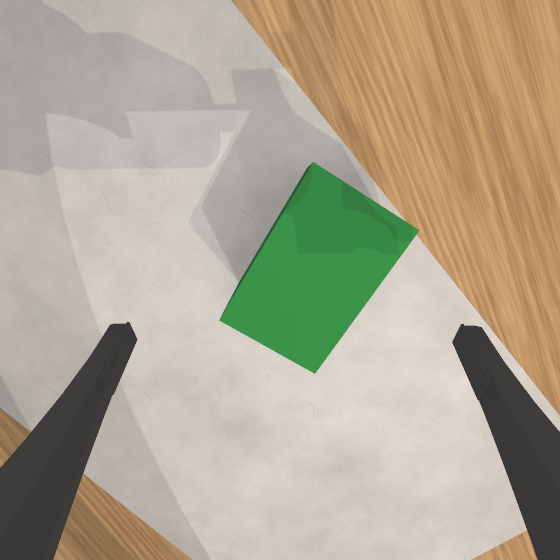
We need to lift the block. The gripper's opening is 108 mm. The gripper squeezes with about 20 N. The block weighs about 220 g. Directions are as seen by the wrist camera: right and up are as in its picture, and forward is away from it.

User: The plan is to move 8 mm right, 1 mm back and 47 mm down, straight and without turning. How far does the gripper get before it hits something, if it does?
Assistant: All the way
